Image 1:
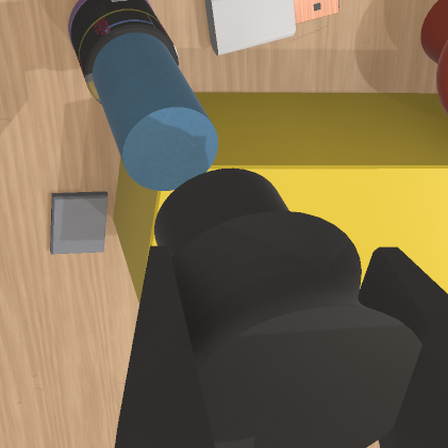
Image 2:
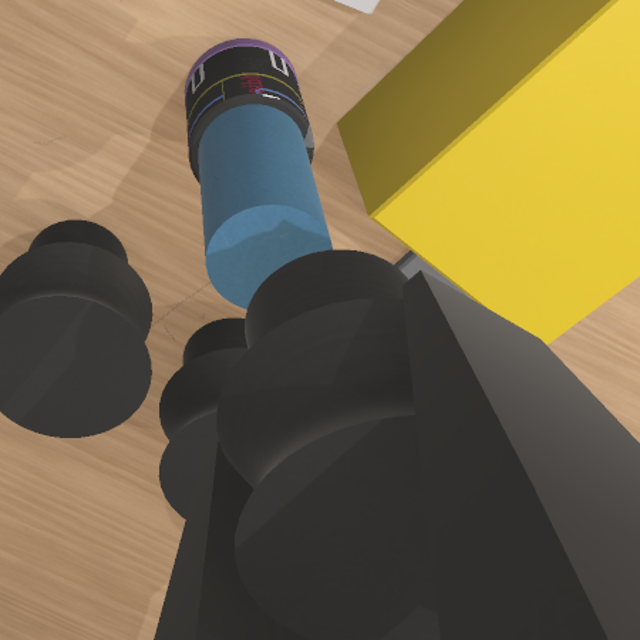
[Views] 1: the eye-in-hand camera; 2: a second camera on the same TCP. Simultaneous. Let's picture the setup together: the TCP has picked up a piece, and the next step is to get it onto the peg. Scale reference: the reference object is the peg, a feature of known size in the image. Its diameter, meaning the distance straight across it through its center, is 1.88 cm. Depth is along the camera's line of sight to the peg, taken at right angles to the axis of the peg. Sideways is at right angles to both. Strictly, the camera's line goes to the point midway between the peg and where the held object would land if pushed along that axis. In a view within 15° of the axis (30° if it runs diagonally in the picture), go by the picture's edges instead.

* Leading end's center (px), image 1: (217, 220)
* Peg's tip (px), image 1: (170, 150)
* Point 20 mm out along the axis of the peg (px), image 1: (197, 206)
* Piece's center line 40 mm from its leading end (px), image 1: (300, 393)
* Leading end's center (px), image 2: (330, 321)
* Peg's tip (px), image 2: (268, 259)
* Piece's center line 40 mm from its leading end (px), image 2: (399, 537)
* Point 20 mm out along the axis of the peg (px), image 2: (281, 334)
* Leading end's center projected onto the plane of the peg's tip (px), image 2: (314, 255)
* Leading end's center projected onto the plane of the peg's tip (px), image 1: (191, 170)
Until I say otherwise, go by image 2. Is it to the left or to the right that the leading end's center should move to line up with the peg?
Left
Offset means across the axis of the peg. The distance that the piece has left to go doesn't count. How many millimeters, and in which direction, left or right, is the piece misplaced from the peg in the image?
7 mm, right
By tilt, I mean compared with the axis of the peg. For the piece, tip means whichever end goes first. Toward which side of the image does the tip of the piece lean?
Left
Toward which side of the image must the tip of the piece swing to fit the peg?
Right
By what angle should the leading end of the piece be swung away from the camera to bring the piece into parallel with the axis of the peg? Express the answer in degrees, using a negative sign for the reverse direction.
2
